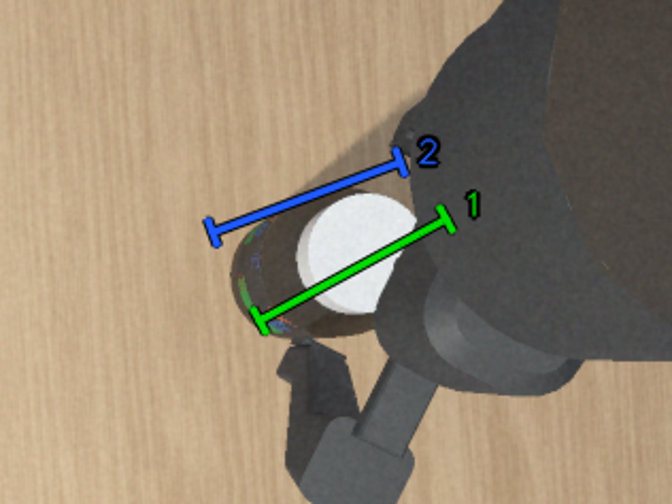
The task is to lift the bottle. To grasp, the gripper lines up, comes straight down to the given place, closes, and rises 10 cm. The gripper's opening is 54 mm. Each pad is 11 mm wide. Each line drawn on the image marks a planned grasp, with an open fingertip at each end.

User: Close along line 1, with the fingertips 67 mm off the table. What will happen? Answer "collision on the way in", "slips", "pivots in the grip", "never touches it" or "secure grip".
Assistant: secure grip
